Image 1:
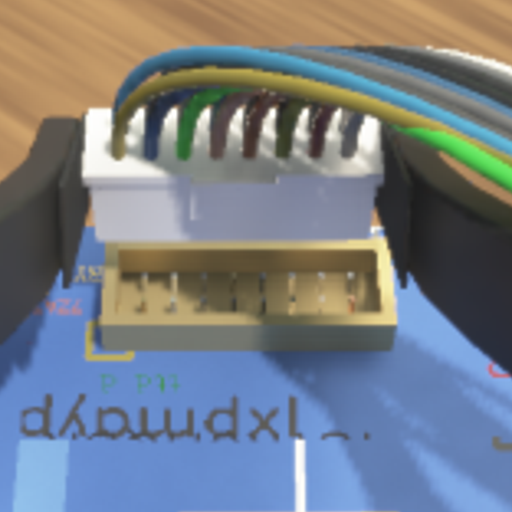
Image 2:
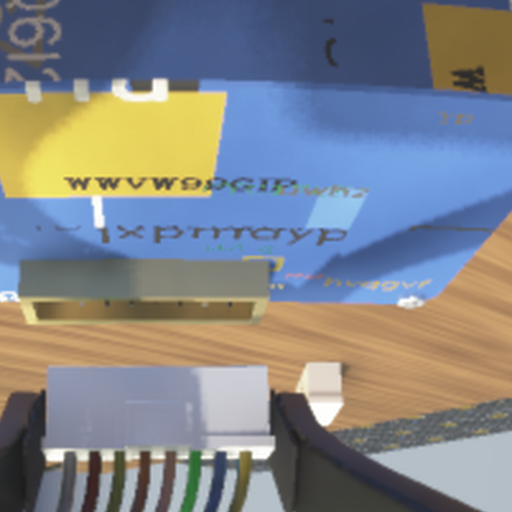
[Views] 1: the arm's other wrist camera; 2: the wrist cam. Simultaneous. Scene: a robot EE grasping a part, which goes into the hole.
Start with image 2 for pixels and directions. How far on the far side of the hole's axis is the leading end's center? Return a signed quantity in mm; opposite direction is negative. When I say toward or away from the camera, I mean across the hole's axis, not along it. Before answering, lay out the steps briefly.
Image 2: leading end at (157, 373), hole at (143, 311)
Image 1: leading end at (232, 211), hole at (248, 280)
Let g be the gap along the axis, d the offset away from image 2's camera, and s the offset to the right in image 2
s ≈ 2.2 mm
In image 2 it looks 10.7 mm out along the axis: 0.95 g + 0.3 d = 10.7
In image 1 it looks 9.5 mm out along the axis: 0.59 g + 0.8 d - 0.04 s = 9.5
Solving: g = 9.7 mm, d = 4.8 mm
Answer: 4.8
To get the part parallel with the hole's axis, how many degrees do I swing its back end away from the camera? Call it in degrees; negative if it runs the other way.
0
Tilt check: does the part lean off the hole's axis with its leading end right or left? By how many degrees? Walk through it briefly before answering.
Leading end at (157, 373)
10 mm back along its center line: (157, 430)
If it were straight, that would be at (157, 430)
The difference has a component of 0.4 px right
At about 5.92 px/mm, that's 0.4 / 5.92 = 0.1 mm
Its back end leans asin(0.1 / 10) = 1° that way, so its leading end points left
Answer: Left, 1°
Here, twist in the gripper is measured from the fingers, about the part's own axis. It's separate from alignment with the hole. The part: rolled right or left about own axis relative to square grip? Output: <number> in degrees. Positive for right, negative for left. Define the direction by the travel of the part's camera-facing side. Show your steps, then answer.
Across its leading end, its midline runs from (50, 374) to (263, 372)
Square in the fingers, that would run from (50, 374) to (263, 372)
So it's rolled about 0°
Answer: 0
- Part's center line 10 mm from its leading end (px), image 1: (232, 162)
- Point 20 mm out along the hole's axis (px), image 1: (251, 188)
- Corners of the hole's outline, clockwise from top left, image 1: (118, 249), (376, 248), (382, 313), (114, 313)
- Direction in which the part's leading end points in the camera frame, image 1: [0.01, 0.66, 0.76]
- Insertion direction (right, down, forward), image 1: [0.00, 0.66, 0.75]
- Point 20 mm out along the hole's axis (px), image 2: (143, 427)
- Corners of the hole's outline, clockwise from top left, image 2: (31, 301), (256, 301), (249, 321), (37, 321)
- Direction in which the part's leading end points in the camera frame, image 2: [-0.01, -0.98, 0.18]
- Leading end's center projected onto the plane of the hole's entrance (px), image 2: (156, 319)
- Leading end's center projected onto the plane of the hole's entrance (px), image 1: (231, 254)
